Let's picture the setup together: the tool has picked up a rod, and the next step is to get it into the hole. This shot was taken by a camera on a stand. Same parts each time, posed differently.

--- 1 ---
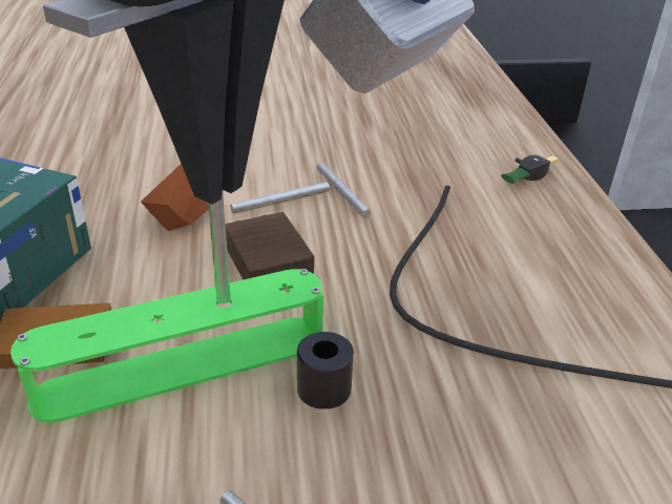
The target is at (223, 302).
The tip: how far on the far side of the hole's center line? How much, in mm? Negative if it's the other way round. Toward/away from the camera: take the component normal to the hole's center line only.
0.0
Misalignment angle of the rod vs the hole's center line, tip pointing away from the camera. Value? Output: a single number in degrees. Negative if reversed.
0
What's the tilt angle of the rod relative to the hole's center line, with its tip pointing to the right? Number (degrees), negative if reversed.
0
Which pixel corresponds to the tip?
(223, 299)
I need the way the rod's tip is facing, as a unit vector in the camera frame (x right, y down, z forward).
[-0.03, 0.81, 0.58]
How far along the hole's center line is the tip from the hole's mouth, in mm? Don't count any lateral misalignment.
2.3 mm

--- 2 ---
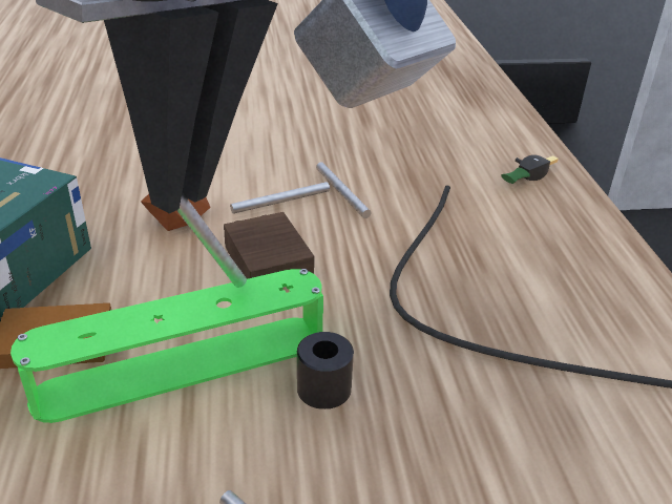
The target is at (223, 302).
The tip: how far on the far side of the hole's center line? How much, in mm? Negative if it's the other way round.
9.4
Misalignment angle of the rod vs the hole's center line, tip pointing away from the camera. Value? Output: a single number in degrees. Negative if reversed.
9
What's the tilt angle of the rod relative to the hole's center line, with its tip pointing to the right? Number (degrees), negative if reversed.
24
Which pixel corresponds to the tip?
(240, 281)
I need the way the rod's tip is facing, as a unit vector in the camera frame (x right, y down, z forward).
[0.35, 0.62, 0.71]
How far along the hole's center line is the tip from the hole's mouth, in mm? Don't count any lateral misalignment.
4.6 mm

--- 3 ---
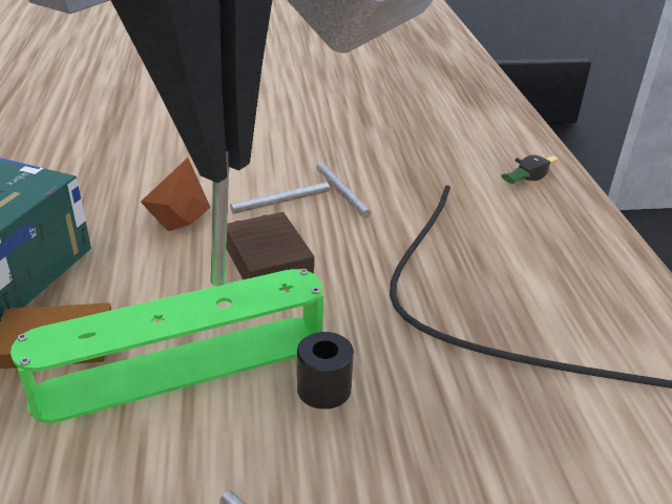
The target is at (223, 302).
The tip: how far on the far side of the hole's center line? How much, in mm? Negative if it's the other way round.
1.6
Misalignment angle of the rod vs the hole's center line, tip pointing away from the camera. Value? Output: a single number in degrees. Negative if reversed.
0
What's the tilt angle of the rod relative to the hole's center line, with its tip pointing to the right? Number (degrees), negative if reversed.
-5
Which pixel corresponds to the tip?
(217, 281)
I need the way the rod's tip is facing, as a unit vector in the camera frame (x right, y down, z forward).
[-0.12, 0.82, 0.57]
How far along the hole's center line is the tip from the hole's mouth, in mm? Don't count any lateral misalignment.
12.0 mm

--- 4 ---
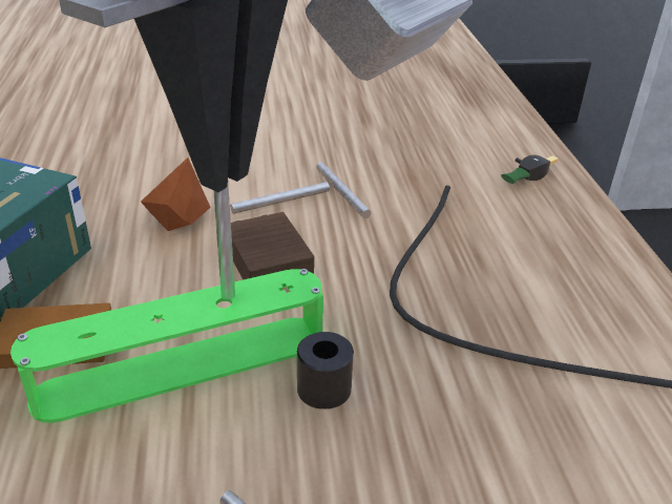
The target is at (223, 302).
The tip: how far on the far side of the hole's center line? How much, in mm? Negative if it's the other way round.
2.8
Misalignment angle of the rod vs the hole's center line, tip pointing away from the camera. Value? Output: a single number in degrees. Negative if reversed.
-7
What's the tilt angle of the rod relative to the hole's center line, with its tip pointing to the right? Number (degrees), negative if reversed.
0
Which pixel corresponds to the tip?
(228, 295)
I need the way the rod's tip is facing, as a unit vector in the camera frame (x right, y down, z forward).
[-0.01, 0.88, 0.48]
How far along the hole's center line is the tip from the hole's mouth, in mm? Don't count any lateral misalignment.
1.9 mm

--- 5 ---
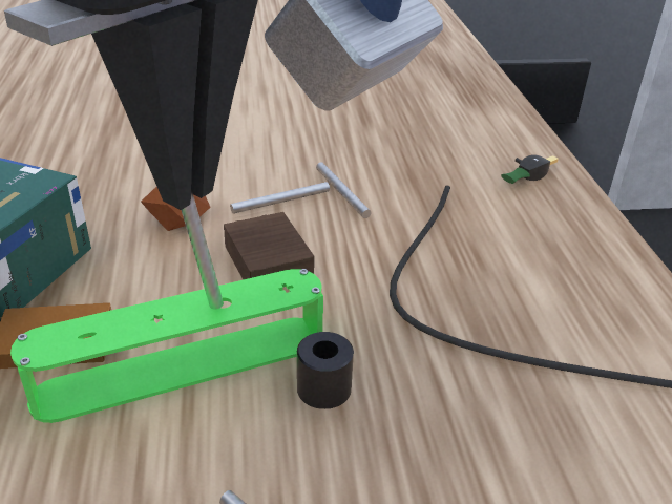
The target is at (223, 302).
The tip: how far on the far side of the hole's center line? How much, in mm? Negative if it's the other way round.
-3.4
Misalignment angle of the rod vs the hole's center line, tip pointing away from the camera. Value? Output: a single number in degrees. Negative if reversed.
-2
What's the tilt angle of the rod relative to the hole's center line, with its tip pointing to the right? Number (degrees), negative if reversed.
9
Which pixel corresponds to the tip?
(216, 304)
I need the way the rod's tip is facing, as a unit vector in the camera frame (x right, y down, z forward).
[0.13, 0.81, 0.57]
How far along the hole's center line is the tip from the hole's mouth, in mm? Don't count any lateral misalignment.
2.2 mm

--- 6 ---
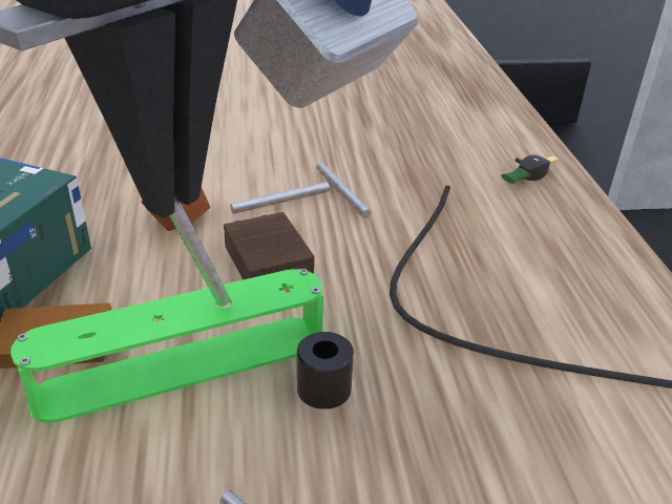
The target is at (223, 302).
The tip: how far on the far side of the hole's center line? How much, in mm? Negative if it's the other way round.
-2.5
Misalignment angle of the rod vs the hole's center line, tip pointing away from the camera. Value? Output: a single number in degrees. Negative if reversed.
2
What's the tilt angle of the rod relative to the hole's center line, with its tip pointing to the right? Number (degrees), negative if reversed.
18
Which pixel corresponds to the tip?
(224, 301)
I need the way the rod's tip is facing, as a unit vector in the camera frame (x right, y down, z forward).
[0.27, 0.73, 0.63]
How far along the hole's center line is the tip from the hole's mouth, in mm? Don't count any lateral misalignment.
3.0 mm

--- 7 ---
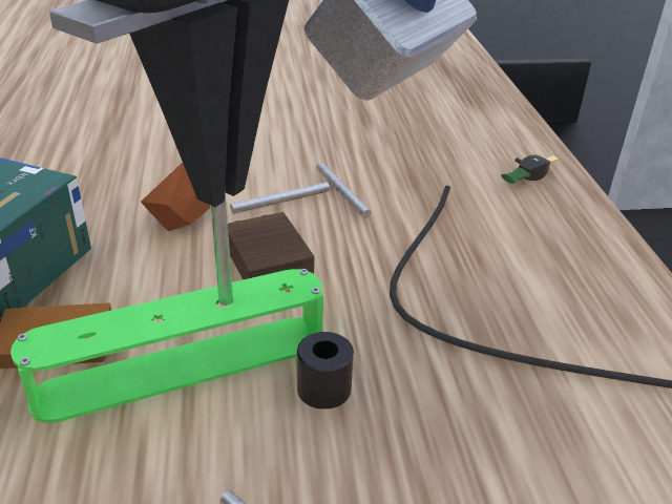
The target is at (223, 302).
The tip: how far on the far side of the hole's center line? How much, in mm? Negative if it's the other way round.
1.2
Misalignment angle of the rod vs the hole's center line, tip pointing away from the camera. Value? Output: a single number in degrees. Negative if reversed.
0
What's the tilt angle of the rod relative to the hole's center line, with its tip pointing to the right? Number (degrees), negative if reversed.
0
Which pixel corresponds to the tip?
(225, 300)
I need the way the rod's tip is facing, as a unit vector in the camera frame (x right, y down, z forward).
[-0.03, 0.81, 0.59]
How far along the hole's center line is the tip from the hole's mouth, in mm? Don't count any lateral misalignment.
0.2 mm
